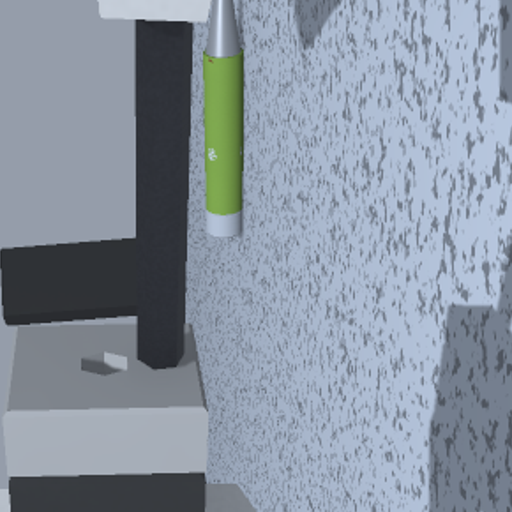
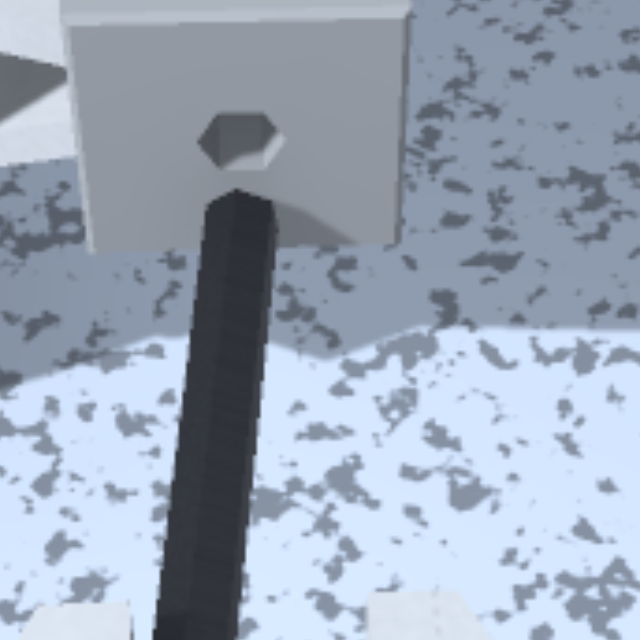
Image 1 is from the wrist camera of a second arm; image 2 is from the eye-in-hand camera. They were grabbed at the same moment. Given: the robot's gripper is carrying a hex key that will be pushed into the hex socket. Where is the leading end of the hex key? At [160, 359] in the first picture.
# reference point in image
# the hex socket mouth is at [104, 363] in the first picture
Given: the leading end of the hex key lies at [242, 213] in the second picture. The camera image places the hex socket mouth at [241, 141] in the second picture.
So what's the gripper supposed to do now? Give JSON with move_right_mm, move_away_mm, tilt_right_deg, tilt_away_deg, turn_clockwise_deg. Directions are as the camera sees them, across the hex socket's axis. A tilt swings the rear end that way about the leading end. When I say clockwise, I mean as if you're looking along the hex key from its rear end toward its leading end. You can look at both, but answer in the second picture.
{"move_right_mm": 0.1, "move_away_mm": -4.9, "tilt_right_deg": 7, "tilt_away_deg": 0, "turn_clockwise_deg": -22}
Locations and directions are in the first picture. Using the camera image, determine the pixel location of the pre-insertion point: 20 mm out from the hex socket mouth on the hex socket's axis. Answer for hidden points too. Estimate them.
[98, 125]
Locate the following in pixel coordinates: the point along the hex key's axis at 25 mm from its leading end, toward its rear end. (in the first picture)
[163, 59]
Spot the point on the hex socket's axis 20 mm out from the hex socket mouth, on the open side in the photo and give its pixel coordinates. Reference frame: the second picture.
[254, 437]
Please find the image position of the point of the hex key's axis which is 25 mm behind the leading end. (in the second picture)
[201, 585]
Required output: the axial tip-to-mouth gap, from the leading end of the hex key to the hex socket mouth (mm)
0 mm
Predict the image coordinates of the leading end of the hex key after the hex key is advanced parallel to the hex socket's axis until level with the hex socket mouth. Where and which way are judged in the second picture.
[242, 208]
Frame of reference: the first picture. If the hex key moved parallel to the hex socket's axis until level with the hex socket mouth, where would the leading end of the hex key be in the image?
[160, 362]
